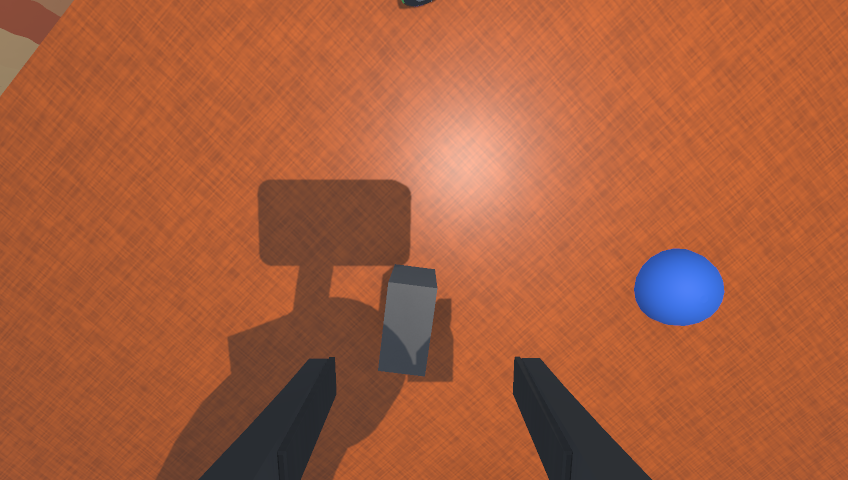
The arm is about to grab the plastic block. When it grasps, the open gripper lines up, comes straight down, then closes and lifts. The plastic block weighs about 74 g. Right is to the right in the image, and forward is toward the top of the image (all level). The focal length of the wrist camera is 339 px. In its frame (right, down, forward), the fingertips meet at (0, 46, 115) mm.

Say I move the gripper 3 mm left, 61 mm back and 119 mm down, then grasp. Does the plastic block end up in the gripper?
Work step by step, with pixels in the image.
Open fingertips: (377, 361) and (461, 361)
Their height above the table: 20 mm
Way in: clear.
The fingers overlap it by 27 mm from their tips.
They only catch its edge, so the first finger pushes it aside.
Answer: No

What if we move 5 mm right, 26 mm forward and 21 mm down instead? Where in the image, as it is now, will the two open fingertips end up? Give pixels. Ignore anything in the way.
(360, 284) and (514, 284)
